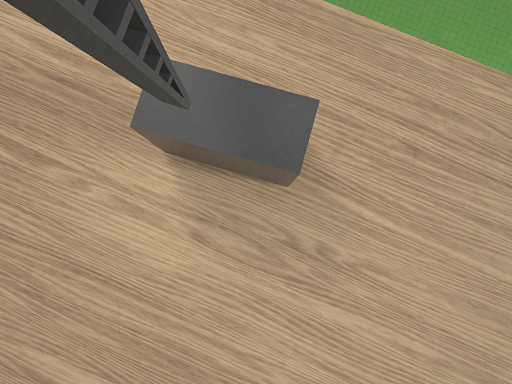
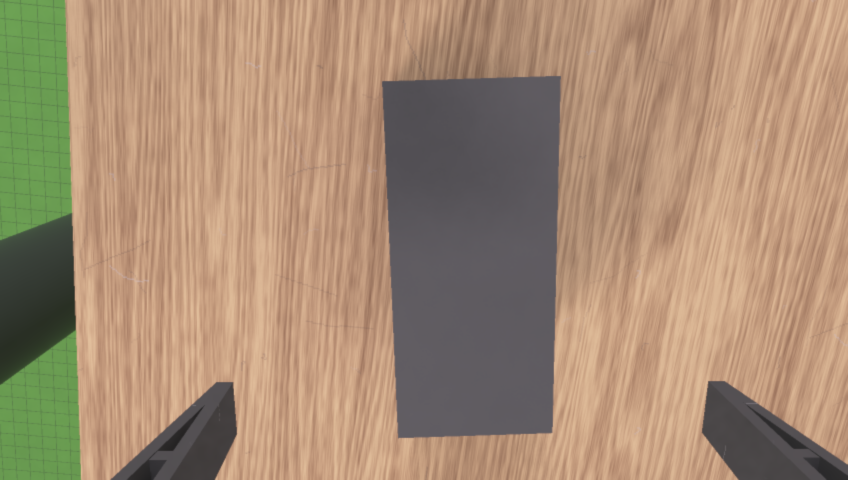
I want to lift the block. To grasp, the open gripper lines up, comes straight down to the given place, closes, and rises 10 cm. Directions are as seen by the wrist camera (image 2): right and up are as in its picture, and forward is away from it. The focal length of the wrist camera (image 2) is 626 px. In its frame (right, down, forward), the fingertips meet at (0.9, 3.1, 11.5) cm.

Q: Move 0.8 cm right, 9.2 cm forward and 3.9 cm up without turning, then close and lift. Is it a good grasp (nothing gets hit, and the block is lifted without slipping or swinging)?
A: No
